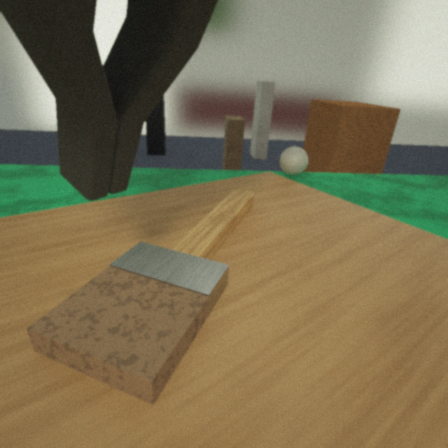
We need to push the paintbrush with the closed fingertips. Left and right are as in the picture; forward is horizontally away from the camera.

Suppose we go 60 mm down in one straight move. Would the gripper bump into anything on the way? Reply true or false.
true
